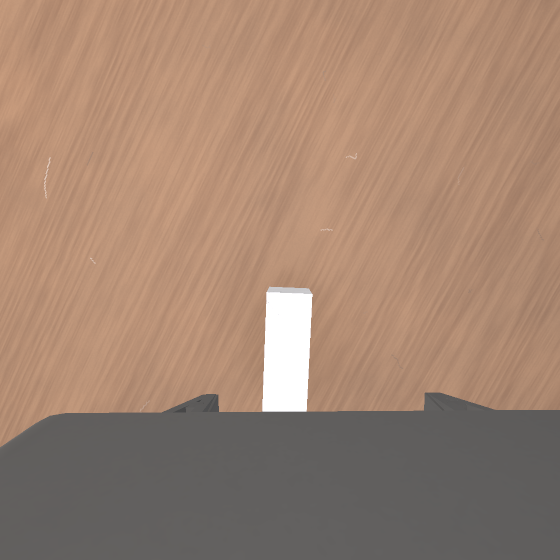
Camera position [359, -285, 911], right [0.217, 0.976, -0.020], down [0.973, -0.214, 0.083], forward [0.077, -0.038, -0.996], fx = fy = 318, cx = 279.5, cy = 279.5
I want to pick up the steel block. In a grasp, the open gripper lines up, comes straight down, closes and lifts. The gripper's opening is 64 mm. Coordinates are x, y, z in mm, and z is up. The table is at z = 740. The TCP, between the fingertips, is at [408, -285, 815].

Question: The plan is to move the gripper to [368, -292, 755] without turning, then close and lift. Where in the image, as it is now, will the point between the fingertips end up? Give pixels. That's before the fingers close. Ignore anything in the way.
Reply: [276, 276]

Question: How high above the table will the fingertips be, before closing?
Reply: 15 mm

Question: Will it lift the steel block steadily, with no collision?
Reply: No.

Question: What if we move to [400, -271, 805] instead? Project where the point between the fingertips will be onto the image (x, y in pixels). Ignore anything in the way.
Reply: [350, 362]

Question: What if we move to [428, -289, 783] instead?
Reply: [311, 416]

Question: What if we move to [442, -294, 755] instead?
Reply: [304, 416]

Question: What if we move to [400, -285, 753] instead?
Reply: [304, 333]

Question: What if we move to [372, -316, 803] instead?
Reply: [208, 311]

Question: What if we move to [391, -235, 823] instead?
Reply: [484, 328]
